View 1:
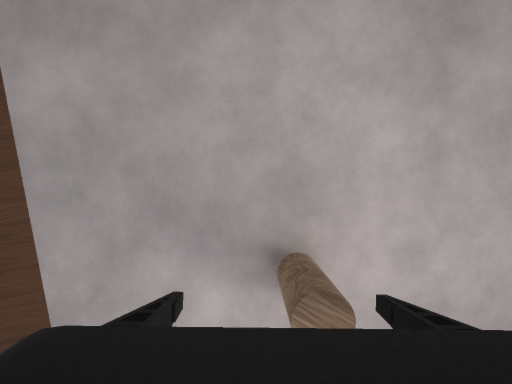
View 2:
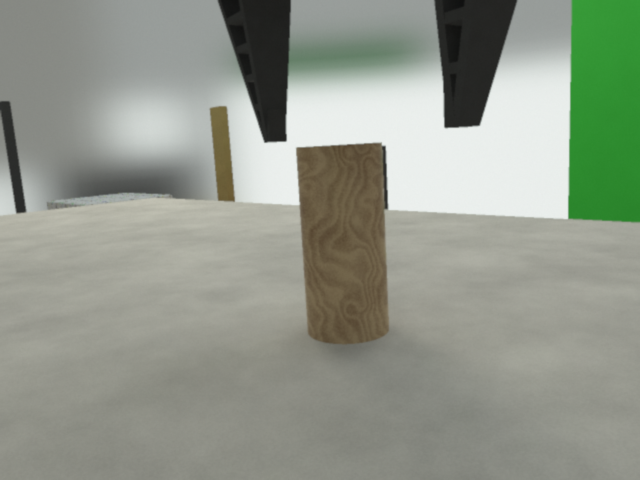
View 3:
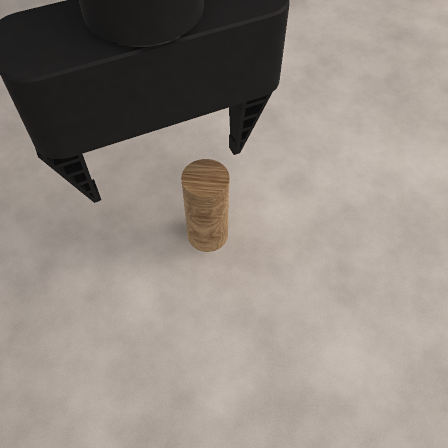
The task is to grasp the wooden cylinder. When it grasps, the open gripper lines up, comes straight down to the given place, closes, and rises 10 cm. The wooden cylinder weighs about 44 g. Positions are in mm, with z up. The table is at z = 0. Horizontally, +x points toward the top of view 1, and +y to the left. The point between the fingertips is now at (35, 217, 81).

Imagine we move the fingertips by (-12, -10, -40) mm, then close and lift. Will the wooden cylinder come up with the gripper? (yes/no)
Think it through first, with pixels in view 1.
Open fingertips: (214, 290) and (361, 292)
Their height above the table: 41 mm
Way in: clear.
The fingers overlap it by 37 mm from their tips.
Width at the pads: 34 mm
Once gripped, the pads press on it head-on.
Weight: about 44 g
Center of mass: (307, 292), 2 mm horizontally from the middle of where it's gripped
The pads can hold that.
Answer: yes
